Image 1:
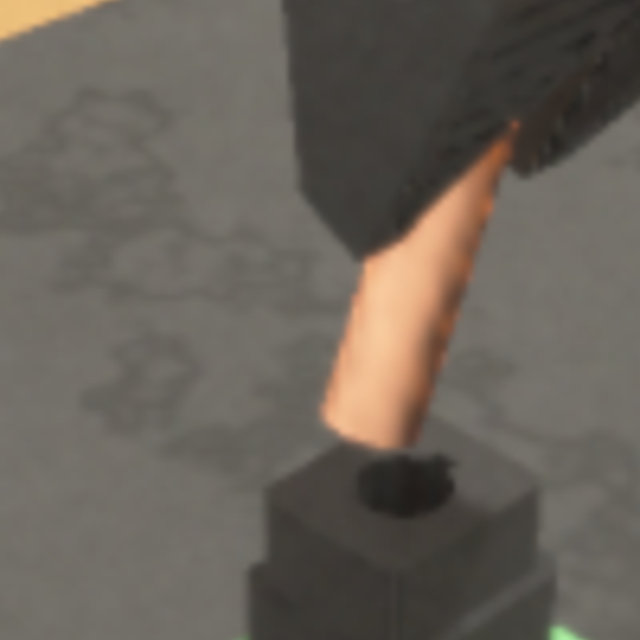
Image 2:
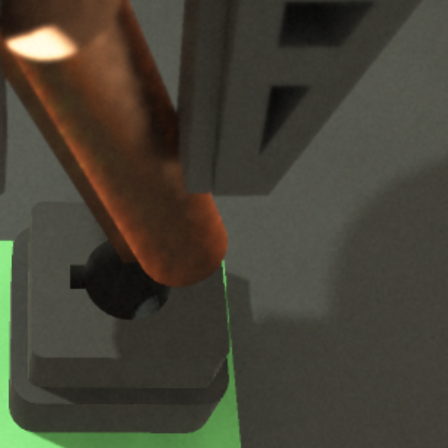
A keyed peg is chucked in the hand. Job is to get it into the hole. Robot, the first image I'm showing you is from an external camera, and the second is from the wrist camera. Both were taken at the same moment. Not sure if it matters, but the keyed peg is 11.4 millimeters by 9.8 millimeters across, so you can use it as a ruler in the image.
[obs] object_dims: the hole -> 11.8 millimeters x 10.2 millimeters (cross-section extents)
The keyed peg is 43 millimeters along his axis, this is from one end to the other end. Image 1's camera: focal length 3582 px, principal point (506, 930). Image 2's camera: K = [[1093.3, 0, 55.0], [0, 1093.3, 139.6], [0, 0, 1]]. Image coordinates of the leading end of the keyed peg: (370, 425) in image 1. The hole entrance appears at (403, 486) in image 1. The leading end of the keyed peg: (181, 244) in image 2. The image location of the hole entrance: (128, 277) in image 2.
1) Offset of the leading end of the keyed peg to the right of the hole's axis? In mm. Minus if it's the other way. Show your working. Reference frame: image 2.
Tip at (181, 244), hole at (128, 277)
Gap along the axis ≈ 9.8 mm
Pushed straight in, it lands at (168, 279)
Its miss has a component of 39.0 px to the right
Scale that way ≈ 8.78 px/mm
Offset = 39.0 / 8.78 = 4.4 mm
Answer: 4.4
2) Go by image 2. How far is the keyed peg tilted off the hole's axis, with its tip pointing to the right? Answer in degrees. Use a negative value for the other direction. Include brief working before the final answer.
Tip at (181, 244)
30 mm back along its center line: (106, 96)
If it were straight, that would be at (238, 95)
The difference has a component of 124.5 px to the left
At about 11.95 px/mm, that's 124.5 / 11.95 = 10.4 mm
Its top leans asin(10.4 / 30) = 20° that way, so its tip points to the right
Answer: 20
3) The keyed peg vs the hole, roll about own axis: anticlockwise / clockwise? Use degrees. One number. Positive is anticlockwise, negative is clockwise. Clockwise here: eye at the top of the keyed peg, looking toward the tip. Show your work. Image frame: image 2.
Across its tip, its midline runs from (130, 251) to (234, 236)
Matched to the hole, that would run from (130, 251) to (234, 236)
So it's rolled about 0°
Answer: 0
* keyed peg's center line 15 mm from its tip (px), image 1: (413, 284)
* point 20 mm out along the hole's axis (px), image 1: (406, 319)
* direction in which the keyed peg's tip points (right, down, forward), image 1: [-0.30, 0.84, 0.46]
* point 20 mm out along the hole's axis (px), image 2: (151, 199)
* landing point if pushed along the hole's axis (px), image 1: (369, 505)
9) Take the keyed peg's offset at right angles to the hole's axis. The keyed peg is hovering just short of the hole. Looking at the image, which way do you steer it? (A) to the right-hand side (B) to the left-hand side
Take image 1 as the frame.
A
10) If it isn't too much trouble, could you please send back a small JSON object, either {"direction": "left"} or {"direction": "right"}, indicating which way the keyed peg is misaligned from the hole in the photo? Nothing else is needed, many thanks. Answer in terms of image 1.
{"direction": "left"}
